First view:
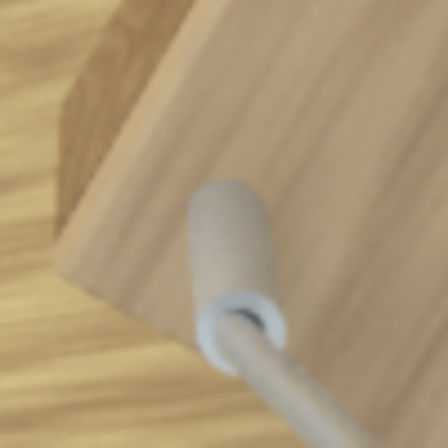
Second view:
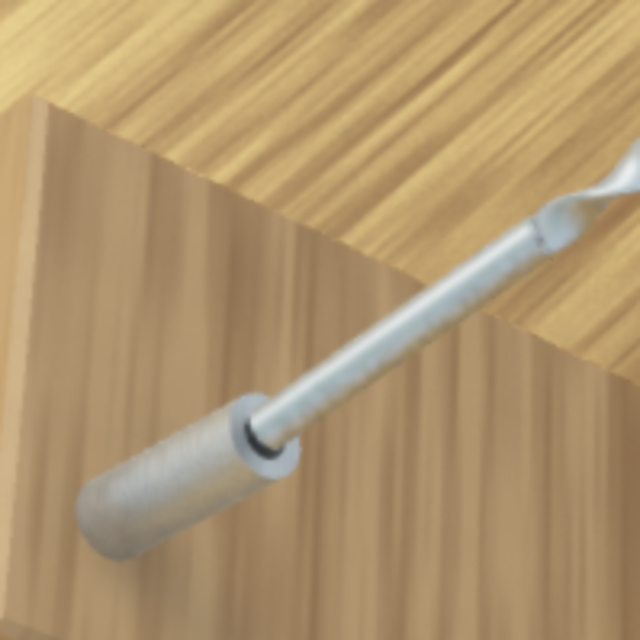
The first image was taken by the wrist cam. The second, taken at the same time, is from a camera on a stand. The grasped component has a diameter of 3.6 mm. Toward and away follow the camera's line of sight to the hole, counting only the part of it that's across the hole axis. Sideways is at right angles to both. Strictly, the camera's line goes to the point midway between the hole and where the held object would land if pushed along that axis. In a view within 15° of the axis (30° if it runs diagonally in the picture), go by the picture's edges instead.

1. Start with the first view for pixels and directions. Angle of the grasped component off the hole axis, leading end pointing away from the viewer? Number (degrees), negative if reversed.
+8
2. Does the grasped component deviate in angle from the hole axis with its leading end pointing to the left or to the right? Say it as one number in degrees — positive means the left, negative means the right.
+18
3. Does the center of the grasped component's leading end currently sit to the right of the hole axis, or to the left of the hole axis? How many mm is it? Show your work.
Leading end at (231, 334), hole at (241, 332)
Gap along the axis ≈ 0.6 mm
Pushed straight in, it lands at (231, 330)
Its miss has a component of 9.4 px to the left
Scale that way ≈ 12.81 px/mm
Offset = 9.4 / 12.81 = 0.7 mm
Answer: 0.7 mm left
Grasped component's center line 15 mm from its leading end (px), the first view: (304, 405)
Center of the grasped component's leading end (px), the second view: (262, 432)
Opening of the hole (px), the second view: (264, 435)
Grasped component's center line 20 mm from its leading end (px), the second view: (463, 290)
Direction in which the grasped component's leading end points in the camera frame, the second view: [-0.77, 0.52, 0.38]
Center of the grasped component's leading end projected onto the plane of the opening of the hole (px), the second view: (257, 435)
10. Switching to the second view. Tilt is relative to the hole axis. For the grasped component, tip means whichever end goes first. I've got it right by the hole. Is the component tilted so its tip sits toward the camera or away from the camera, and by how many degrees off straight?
Tip toward the camera, 19°
